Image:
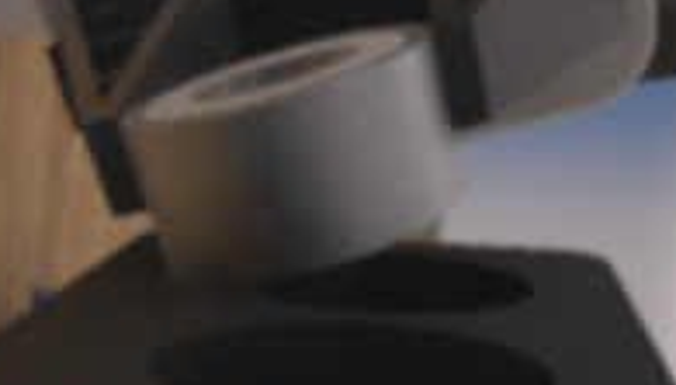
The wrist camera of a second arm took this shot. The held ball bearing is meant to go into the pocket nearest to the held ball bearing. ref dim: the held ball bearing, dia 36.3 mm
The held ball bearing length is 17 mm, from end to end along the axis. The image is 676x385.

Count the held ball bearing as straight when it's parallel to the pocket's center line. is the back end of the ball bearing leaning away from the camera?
no

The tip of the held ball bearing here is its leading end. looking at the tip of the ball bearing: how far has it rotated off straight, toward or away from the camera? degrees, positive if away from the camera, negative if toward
+6°

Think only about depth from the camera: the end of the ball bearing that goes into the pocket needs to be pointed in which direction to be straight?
Toward the camera

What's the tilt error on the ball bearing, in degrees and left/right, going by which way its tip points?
17° right

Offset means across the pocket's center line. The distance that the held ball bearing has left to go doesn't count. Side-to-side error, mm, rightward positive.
-8 mm
